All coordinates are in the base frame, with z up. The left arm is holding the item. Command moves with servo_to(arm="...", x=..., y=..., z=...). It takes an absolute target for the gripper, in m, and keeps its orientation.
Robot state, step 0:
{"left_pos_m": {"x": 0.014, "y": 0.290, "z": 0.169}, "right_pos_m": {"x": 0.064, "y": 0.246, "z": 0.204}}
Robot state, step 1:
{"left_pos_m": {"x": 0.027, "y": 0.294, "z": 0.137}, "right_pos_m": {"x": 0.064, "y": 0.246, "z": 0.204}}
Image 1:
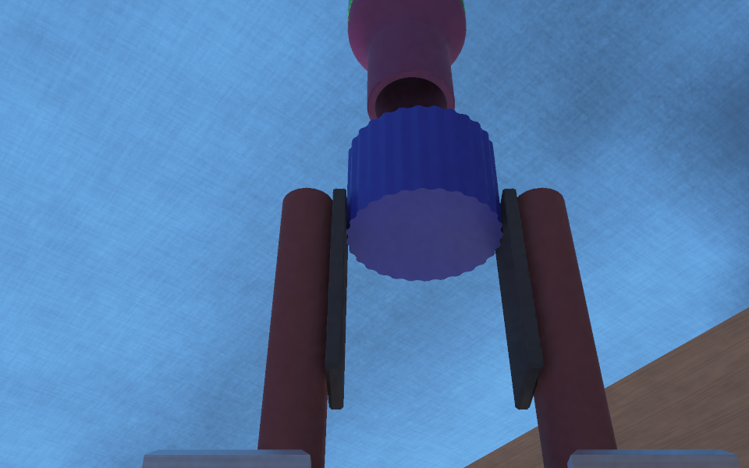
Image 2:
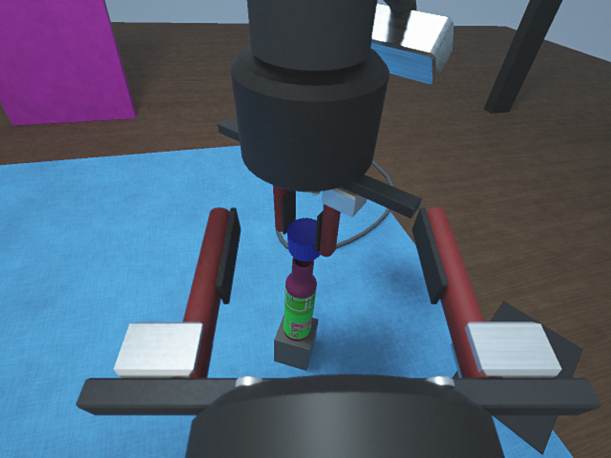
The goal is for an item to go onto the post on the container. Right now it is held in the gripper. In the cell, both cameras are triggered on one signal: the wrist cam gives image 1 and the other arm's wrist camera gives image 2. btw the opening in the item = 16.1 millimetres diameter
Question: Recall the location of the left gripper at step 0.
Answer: {"x": 0.014, "y": 0.290, "z": 0.169}

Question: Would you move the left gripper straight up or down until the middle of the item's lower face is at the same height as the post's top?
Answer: servo_to(arm="left", x=0.027, y=0.294, z=0.124)
